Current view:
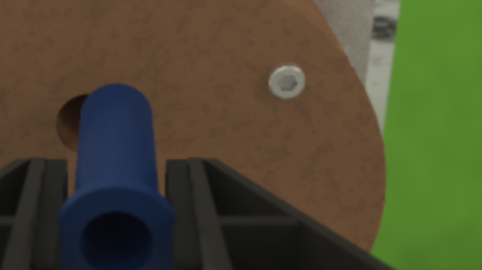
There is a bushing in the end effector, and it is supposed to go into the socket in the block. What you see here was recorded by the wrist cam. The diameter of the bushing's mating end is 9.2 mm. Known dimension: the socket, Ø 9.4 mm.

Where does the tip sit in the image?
[116, 116]
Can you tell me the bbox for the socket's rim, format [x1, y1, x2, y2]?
[55, 93, 125, 155]
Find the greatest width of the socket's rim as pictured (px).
70
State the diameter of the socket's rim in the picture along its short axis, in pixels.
61
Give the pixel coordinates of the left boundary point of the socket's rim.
[55, 125]
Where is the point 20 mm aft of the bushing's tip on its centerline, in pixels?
[116, 187]
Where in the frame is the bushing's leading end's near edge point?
[116, 83]
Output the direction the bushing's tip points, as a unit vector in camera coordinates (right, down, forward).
[0.00, -0.37, 0.93]
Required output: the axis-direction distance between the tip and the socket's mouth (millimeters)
6.5
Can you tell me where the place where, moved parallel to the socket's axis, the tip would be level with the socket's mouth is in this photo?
[115, 94]
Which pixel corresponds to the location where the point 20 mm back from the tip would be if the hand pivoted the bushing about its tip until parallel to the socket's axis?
[119, 198]
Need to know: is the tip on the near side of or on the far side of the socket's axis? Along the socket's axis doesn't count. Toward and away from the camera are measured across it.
Near side
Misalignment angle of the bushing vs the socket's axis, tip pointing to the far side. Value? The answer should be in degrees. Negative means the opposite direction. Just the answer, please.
4
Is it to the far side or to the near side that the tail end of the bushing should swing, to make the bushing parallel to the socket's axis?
Far side
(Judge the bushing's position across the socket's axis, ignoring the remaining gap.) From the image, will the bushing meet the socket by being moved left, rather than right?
Yes
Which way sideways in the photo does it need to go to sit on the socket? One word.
left
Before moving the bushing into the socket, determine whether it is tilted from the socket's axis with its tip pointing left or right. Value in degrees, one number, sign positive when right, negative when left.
1
